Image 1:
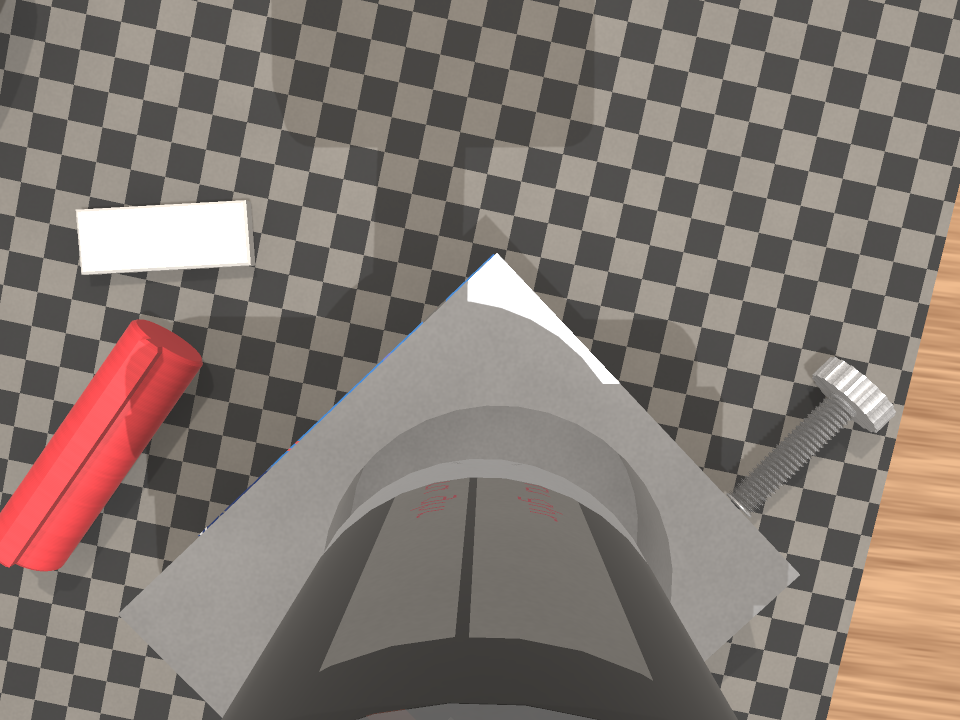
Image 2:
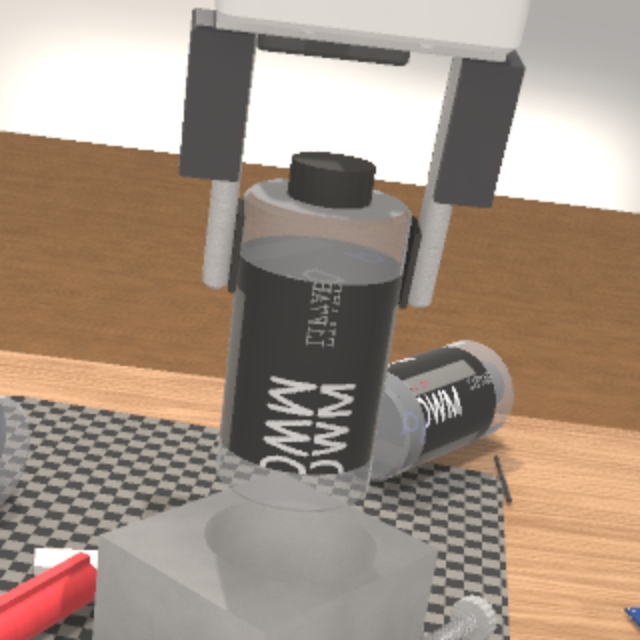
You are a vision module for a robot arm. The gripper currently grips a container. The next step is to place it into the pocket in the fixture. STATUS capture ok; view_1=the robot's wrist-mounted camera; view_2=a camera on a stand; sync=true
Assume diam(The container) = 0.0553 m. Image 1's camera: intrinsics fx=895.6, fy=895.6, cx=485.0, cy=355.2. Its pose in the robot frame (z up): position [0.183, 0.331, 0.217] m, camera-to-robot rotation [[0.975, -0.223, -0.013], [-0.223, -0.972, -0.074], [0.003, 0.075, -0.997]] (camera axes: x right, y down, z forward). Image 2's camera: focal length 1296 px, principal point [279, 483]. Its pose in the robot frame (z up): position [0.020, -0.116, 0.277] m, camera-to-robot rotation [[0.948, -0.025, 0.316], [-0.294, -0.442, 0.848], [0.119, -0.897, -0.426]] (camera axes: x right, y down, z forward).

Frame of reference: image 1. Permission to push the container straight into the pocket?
Yes. It's lined up and straight, so slide it straight in.
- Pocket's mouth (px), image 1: [497, 579]
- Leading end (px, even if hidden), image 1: [482, 630]
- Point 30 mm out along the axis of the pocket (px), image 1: [500, 644]
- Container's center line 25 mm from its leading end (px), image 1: [481, 705]
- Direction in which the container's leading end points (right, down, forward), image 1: [0.00, -0.08, 1.00]
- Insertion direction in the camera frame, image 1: [0.00, -0.07, 1.00]
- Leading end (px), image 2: [292, 479]
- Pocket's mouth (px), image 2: [291, 539]
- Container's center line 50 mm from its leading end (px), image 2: [309, 348]
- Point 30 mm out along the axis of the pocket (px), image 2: [301, 466]
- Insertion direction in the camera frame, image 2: [-0.12, 0.90, 0.43]
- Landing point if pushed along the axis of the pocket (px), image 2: [284, 539]
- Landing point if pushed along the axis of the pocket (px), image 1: [482, 579]

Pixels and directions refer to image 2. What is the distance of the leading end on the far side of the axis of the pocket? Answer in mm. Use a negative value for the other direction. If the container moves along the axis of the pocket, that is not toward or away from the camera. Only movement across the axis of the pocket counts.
-0.4

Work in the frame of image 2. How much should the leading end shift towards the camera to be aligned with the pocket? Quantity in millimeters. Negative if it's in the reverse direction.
-0.4
